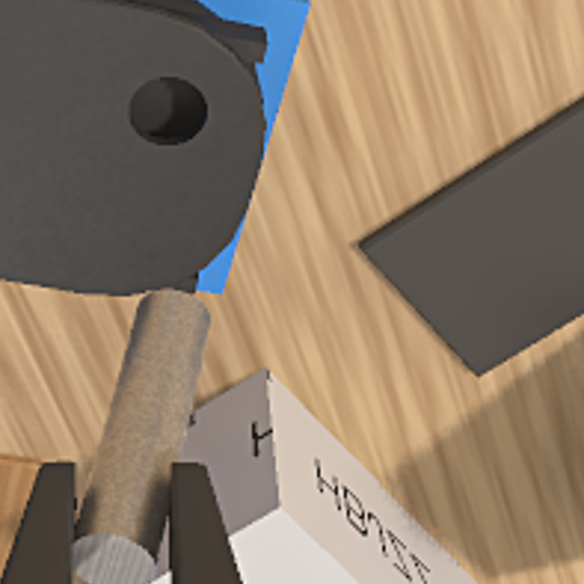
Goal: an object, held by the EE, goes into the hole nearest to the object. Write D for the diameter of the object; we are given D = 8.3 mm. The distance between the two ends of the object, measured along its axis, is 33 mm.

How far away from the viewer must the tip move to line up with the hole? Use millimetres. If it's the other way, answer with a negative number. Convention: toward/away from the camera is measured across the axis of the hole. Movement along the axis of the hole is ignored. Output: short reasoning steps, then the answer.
Tip at (173, 317), hole at (168, 111)
Gap along the axis ≈ 40.1 mm
Pushed straight in, it lands at (169, 130)
Its miss has a component of 18.5 px away from the viewer
Scale that way ≈ 6.57 px/mm
Offset = 18.5 / 6.57 = 2.8 mm
=> -2.8

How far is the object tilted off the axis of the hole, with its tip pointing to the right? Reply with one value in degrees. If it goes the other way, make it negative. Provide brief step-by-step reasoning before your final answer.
Tip at (173, 317)
30 mm back along its center line: (118, 537)
If it were straight, that would be at (178, 516)
The difference has a component of 61.2 px to the left
At about 10.7 px/mm, that's 61.2 / 10.7 = 5.7 mm
Its tail end leans asin(5.7 / 30) = 11° that way, so its tip points to the right
=> 11

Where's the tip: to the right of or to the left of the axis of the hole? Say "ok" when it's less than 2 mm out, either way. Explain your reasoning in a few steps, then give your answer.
Tip at (173, 317), hole at (168, 111)
Gap along the axis ≈ 40.1 mm
Pushed straight in, it lands at (169, 130)
Its miss has a component of 0.5 px to the right
Scale that way ≈ 7.62 px/mm
Offset = 0.5 / 7.62 = 0.1 mm
=> ok

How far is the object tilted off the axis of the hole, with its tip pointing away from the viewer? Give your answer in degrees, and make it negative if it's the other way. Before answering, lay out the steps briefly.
If it were straight, the object would be seen about 38° from end-on
It's seen about 45° from end-on
Its tail end leans 45 - 38 = 7° away from the viewer, so its tip points toward the viewer
=> -7
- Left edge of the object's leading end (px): (136, 313)
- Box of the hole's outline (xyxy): [128, 77, 207, 145]
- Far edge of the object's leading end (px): (175, 344)
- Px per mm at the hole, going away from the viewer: 6.6
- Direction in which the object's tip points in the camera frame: [0.15, -0.58, 0.80]
